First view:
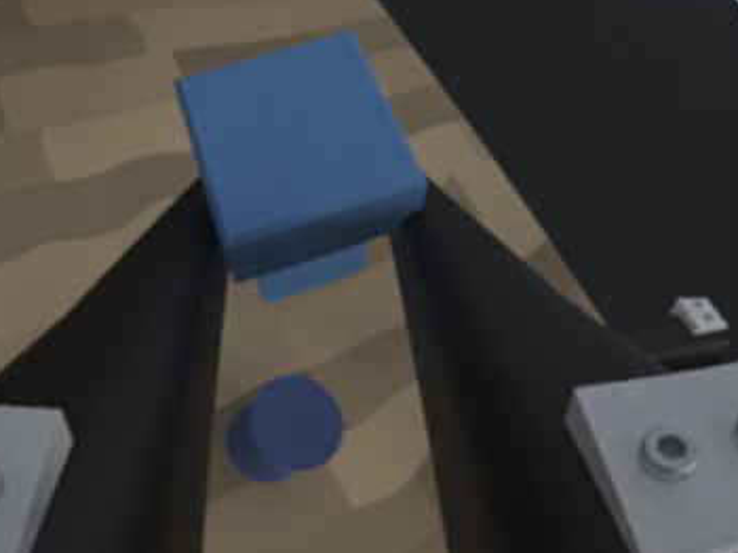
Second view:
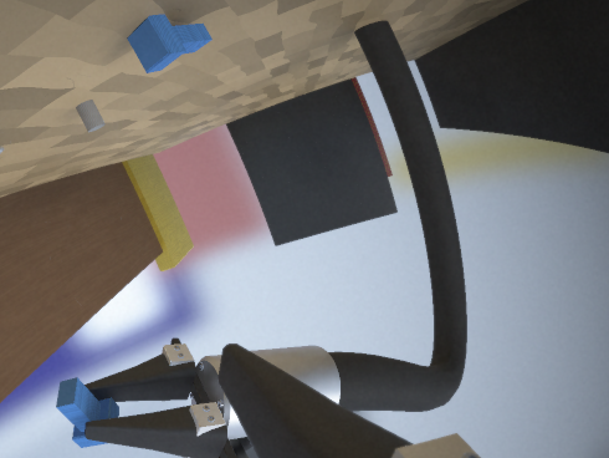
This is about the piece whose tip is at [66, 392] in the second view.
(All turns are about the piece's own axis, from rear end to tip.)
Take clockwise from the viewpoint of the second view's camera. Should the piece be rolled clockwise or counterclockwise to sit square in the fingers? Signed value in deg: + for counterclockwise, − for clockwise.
17
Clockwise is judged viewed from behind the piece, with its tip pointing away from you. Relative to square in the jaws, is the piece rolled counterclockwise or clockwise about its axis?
counterclockwise
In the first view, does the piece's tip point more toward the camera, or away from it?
away
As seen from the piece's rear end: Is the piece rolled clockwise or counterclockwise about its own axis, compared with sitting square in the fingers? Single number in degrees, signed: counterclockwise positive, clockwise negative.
17
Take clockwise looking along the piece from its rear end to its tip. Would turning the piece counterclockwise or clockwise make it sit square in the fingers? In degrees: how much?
clockwise, 17°
